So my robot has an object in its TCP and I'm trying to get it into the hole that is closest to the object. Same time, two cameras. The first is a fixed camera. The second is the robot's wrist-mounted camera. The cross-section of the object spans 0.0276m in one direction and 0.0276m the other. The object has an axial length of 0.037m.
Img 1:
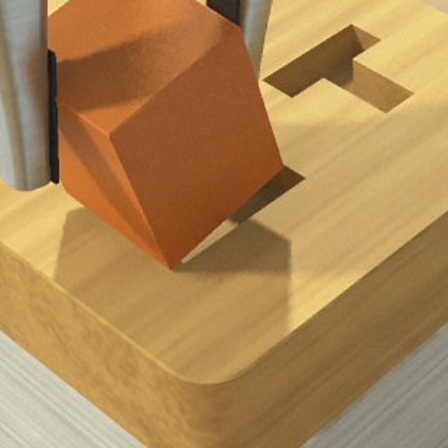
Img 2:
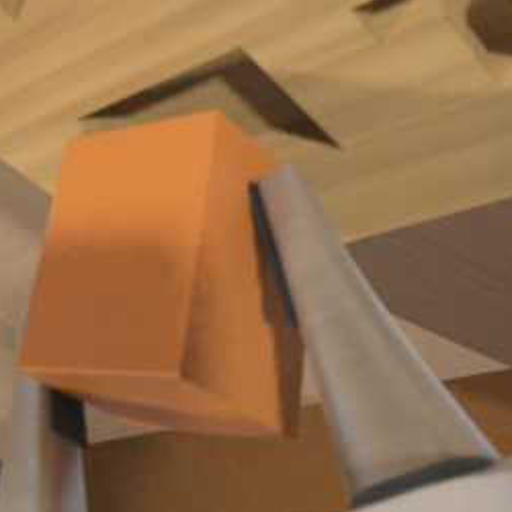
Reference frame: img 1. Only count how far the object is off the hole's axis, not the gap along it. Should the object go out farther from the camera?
Yes
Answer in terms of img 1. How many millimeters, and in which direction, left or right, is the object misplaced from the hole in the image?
2.7 mm, left
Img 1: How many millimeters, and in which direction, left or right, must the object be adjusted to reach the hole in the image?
2.7 mm, right
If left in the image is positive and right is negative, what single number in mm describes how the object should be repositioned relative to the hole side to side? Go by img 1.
-2.7 mm
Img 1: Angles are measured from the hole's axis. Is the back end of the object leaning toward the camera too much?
Yes
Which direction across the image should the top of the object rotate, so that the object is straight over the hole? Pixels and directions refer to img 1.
Right
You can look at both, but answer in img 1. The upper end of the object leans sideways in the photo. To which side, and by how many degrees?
Left, 8°
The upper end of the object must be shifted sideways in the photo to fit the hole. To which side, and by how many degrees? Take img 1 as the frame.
Right, 8°
